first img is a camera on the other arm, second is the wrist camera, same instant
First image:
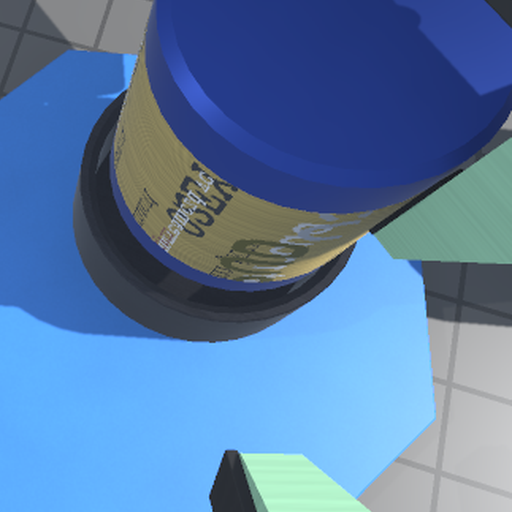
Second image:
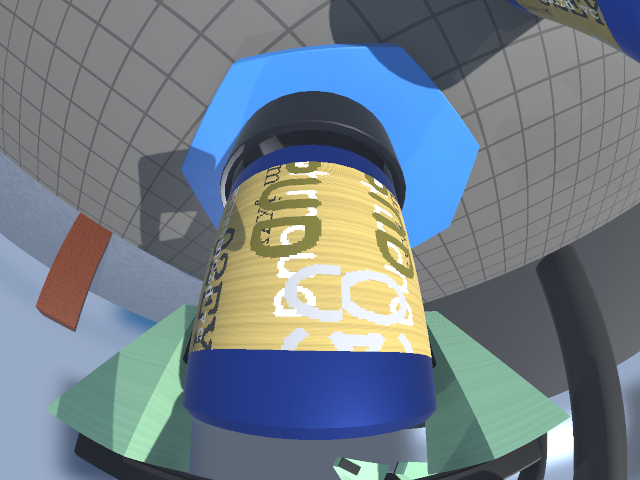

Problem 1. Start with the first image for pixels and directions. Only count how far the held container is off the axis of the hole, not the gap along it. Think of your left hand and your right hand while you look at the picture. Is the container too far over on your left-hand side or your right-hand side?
It's too far over on the right-hand side.
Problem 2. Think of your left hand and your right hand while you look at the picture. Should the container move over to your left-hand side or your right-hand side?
It should move over to the left-hand side.
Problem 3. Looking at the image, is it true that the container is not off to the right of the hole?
No
